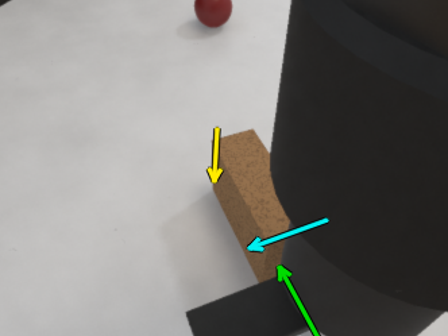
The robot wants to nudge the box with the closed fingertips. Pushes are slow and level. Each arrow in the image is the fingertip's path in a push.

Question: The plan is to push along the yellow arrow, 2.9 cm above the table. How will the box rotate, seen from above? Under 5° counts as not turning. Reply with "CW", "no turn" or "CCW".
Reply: CCW

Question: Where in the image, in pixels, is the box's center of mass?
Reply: (256, 204)

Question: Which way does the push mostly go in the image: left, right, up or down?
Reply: down
